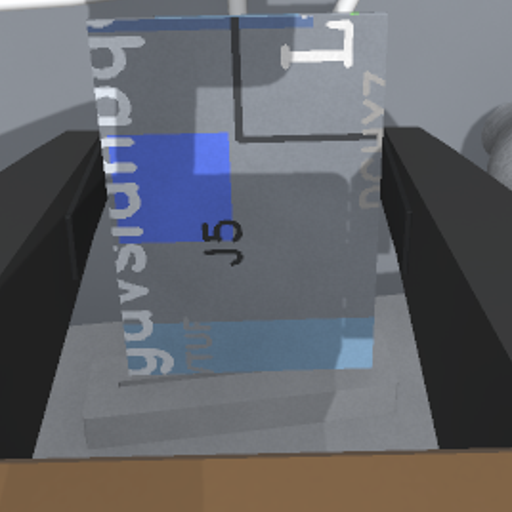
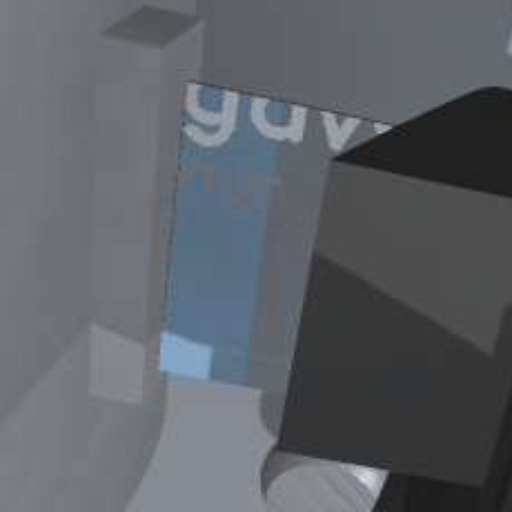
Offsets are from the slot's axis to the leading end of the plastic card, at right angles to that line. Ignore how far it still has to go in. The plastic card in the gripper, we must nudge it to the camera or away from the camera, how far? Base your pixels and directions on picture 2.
To the camera, 0.8 mm.

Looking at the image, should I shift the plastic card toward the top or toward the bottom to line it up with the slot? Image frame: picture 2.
Shift it toward the top of the image.

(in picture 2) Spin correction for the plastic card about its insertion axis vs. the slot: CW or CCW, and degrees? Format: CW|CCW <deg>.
CCW 5
